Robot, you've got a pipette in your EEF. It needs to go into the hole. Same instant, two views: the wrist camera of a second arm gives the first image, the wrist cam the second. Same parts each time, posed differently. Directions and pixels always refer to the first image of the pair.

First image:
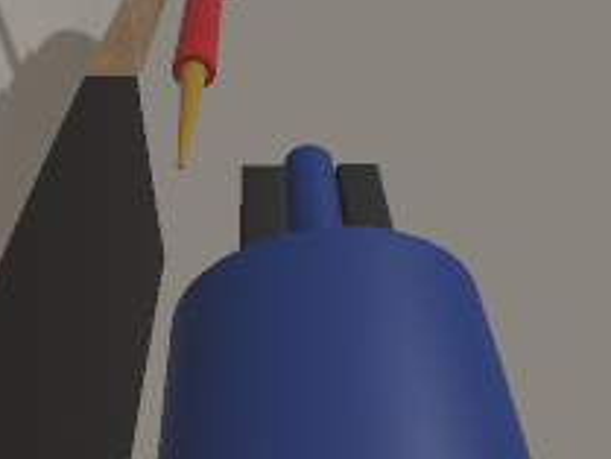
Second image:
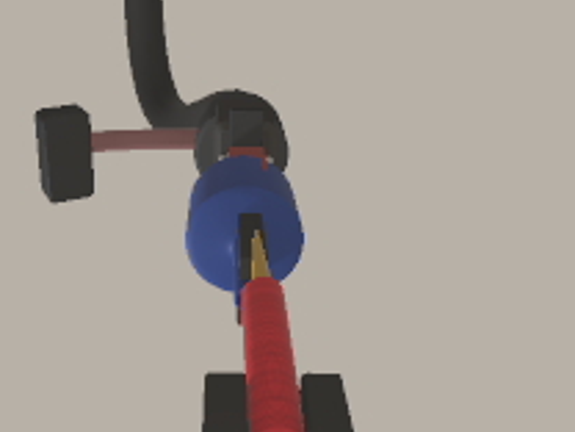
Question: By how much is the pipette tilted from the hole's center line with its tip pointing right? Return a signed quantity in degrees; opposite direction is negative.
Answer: 0

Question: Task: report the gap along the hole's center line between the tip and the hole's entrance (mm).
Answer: 0.7

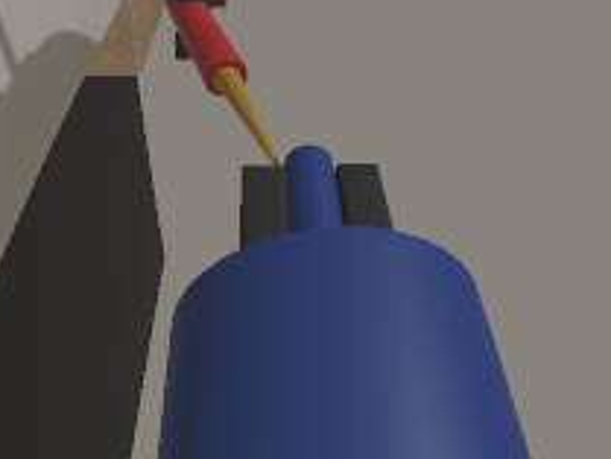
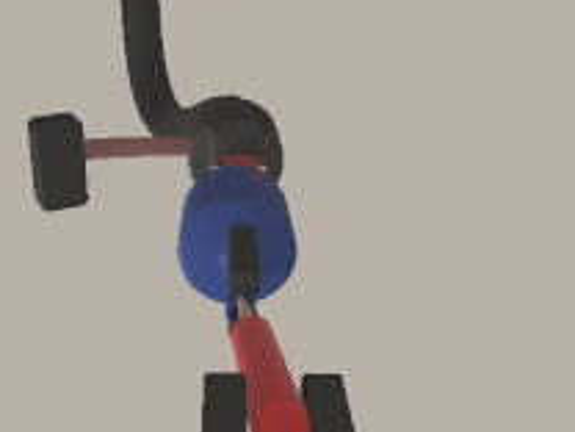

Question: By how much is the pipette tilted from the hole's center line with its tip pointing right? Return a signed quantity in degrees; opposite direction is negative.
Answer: +17

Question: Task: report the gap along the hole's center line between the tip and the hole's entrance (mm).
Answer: 0.4
